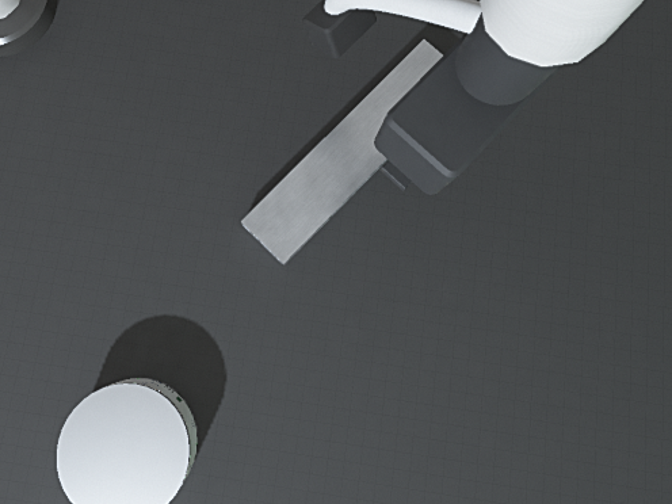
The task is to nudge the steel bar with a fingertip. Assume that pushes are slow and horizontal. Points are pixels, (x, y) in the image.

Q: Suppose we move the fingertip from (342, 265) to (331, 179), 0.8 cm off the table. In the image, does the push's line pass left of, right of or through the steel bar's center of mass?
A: Left of it

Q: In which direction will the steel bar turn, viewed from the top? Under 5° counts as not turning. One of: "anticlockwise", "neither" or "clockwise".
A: clockwise
